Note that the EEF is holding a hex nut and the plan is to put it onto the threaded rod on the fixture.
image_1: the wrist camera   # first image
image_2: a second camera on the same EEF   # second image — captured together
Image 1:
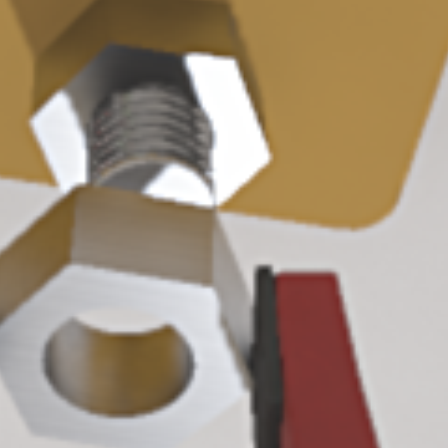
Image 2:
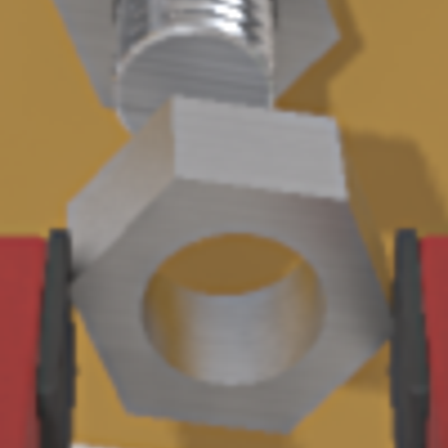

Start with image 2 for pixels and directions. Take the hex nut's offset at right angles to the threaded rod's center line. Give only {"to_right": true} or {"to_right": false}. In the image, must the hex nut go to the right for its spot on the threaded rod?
{"to_right": false}
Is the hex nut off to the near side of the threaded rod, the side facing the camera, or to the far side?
far
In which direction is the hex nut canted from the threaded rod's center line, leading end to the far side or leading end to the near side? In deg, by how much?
Far side, 3 degrees
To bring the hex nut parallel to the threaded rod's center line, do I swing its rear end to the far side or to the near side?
Far side
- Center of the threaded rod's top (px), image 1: [151, 213]
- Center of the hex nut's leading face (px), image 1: [123, 279]
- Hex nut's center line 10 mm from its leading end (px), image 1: [118, 362]
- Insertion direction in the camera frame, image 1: [0.00, -0.67, 0.75]
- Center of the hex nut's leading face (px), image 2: [227, 223]
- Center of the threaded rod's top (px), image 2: [193, 96]
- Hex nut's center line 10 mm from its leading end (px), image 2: [233, 308]
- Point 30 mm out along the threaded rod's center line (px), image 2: [187, 364]
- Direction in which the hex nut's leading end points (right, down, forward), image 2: [-0.04, -0.60, 0.80]
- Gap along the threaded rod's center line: 12.1 mm
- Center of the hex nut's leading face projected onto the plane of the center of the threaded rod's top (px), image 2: [227, 123]
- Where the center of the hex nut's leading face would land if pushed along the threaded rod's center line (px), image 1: [123, 191]
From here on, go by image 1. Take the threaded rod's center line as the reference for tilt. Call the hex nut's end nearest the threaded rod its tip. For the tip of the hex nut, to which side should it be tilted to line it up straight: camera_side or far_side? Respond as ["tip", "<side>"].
["tip", "far_side"]
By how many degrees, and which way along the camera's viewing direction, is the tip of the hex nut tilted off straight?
3° toward the camera
